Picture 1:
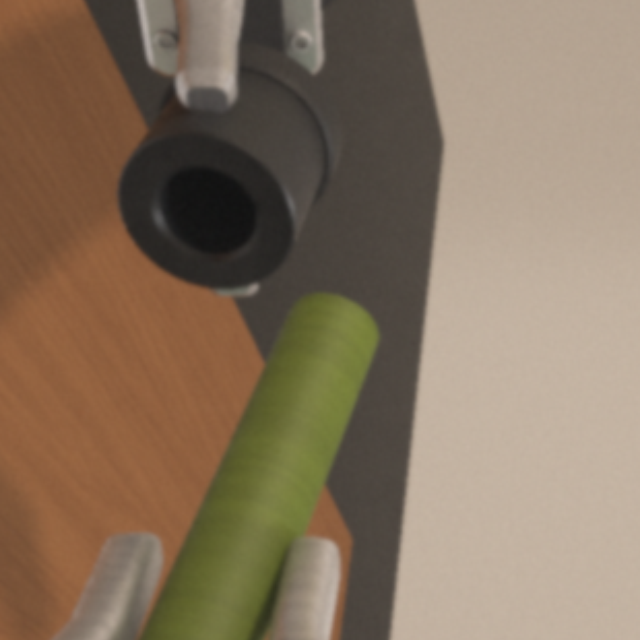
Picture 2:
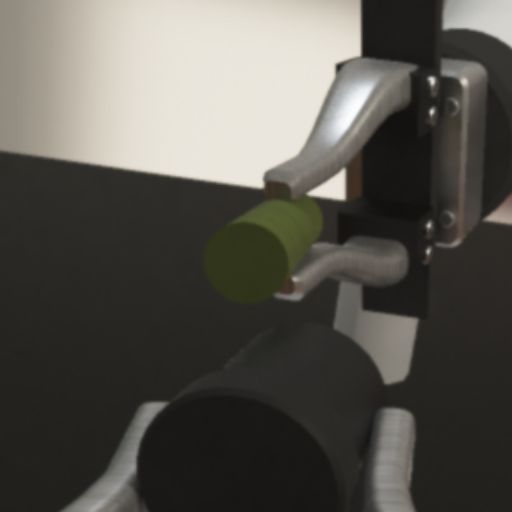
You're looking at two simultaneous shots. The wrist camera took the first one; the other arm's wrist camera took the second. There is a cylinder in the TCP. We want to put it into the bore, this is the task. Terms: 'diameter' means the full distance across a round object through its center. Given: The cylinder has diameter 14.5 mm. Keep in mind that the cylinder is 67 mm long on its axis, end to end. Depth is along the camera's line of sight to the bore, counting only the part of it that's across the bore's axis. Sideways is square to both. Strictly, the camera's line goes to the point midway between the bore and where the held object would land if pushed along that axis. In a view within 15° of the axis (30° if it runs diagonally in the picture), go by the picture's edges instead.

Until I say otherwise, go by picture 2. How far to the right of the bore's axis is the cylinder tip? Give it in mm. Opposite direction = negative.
-12.0
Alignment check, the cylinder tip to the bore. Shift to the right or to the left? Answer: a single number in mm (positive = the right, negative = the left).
12.0
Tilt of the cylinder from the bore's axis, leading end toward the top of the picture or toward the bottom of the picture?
Up
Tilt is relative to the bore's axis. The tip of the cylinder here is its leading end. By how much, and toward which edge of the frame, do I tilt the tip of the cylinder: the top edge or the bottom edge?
6° toward the bottom edge
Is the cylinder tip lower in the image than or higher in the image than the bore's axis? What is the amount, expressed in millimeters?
Higher, 21.8 mm
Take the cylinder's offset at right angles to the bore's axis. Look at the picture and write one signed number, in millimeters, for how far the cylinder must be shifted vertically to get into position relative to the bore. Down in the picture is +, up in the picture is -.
+21.8 mm
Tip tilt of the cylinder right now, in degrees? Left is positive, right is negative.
-12°
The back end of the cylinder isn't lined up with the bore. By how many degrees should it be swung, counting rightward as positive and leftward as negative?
+12°
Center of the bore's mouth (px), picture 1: x=206, y=215
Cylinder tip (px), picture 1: x=333, y=327
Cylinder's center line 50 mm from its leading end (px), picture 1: x=224, y=588
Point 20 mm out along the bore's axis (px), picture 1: x=169, y=280
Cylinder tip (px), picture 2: x=246, y=263
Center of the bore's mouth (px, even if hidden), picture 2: x=310, y=395
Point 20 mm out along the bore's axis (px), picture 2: x=341, y=355
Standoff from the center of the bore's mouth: 8.0 mm
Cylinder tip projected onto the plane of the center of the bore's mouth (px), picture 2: x=229, y=275
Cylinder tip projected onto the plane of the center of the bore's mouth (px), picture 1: x=342, y=301
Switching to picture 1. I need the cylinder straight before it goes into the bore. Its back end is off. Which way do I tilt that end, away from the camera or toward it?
Toward the camera.
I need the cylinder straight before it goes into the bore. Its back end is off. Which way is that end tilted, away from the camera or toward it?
Away from the camera.
